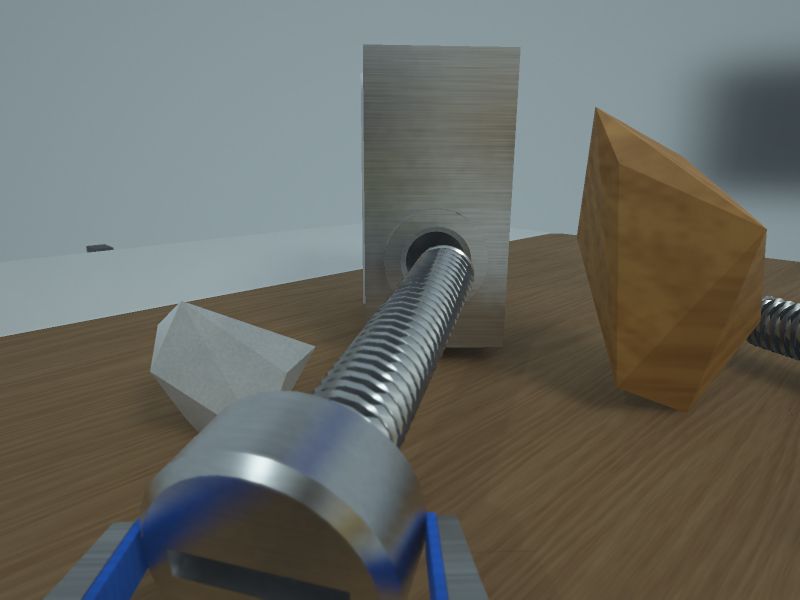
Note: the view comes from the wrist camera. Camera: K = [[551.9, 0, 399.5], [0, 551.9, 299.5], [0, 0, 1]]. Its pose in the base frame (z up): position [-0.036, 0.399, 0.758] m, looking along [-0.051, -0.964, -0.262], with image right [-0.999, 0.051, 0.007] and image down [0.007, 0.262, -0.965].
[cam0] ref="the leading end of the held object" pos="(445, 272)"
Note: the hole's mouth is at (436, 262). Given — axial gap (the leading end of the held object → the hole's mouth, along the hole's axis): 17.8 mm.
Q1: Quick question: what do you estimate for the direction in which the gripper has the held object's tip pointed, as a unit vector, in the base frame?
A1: [-0.32, -0.94, 0.12]
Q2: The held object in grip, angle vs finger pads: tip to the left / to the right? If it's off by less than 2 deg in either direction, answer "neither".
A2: Right
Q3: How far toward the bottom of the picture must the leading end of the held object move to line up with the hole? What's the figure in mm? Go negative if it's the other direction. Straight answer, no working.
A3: 0.0
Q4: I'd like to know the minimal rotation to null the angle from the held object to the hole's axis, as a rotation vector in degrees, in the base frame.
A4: [7, 0, 19]
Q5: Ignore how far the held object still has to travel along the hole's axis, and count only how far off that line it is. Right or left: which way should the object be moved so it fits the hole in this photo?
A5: left
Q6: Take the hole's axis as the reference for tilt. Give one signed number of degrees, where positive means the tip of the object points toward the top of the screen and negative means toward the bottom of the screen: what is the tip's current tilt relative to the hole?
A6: 7.0
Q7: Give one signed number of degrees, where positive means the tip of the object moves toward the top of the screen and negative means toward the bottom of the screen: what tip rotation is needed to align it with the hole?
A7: -7.0
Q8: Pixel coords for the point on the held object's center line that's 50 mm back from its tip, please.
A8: (405, 338)
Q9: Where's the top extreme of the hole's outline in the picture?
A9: (436, 232)
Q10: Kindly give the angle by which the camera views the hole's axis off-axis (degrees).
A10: 13.1 deg
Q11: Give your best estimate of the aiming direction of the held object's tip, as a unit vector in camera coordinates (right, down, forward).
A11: [0.27, -0.37, 0.89]
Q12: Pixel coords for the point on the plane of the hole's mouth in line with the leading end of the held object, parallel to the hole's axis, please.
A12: (439, 262)
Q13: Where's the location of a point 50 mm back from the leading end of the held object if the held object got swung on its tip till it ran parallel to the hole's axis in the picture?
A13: (472, 317)
